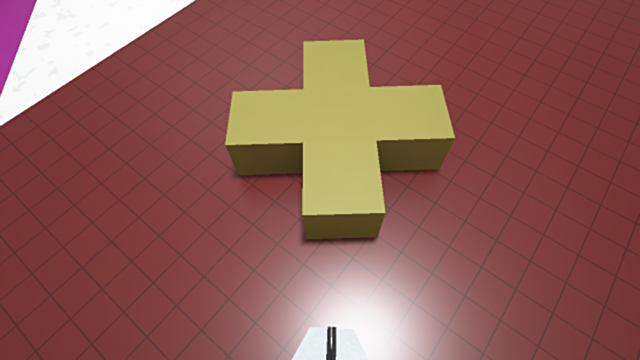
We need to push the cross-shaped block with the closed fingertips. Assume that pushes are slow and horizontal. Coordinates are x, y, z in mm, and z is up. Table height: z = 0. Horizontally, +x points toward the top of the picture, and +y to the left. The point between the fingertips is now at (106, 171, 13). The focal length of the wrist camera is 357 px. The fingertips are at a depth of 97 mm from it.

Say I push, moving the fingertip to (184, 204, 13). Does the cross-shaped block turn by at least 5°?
Yes
